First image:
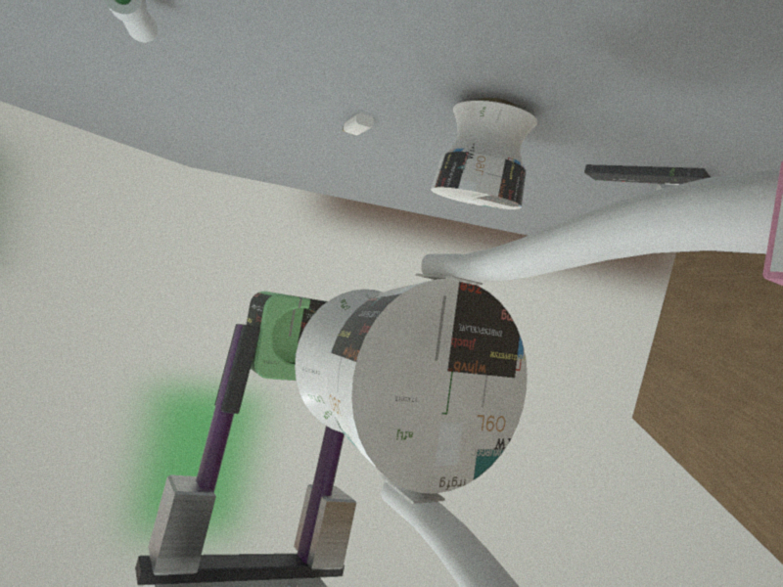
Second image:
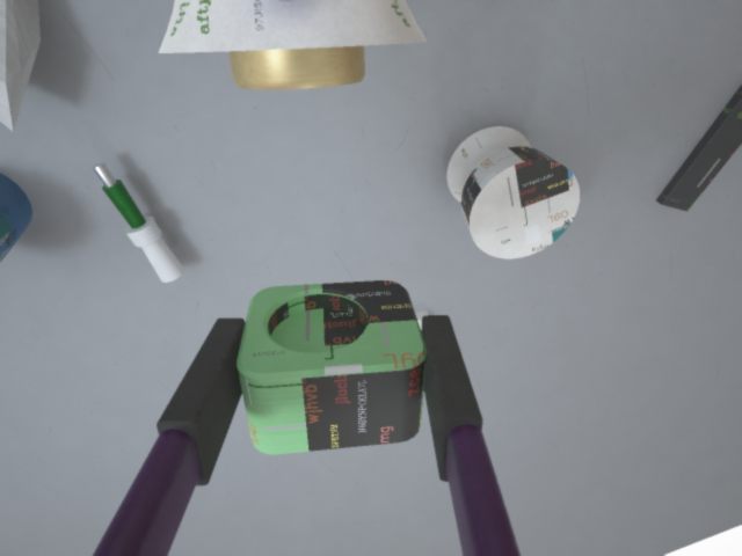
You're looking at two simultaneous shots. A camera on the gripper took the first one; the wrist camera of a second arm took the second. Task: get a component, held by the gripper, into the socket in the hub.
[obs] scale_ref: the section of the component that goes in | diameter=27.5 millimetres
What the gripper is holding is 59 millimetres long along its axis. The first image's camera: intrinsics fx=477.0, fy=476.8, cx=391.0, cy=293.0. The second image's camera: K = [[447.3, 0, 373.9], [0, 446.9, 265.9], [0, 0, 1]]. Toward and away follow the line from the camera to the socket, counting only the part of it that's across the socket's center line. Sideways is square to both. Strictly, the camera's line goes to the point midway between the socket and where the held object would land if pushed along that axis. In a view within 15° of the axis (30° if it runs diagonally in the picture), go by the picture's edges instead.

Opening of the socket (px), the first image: (301, 336)
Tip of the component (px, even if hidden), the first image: (357, 358)
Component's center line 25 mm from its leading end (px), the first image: (389, 367)
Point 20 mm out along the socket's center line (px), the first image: (316, 342)
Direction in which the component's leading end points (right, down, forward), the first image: [-0.49, 0.00, 0.87]
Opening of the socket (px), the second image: (317, 317)
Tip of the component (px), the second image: (301, 82)
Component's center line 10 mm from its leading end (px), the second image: (295, 29)
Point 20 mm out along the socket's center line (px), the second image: (313, 254)
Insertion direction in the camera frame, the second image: [-0.01, 0.87, 0.50]
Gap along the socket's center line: 61.5 mm
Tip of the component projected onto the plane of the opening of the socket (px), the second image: (317, 317)
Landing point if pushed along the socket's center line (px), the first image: (301, 336)
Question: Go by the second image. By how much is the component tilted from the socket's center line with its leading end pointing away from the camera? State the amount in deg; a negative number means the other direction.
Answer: -3.1
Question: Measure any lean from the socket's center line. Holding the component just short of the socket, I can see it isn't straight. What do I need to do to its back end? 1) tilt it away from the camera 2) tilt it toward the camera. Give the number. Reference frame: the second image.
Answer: 2
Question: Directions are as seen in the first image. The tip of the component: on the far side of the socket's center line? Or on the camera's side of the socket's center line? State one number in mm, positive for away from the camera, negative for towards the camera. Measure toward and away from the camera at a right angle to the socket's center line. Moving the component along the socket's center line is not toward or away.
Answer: -0.1
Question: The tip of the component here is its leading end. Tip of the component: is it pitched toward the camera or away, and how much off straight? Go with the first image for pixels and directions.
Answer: Away, 2.7°
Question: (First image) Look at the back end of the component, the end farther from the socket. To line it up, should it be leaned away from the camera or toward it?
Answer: Away
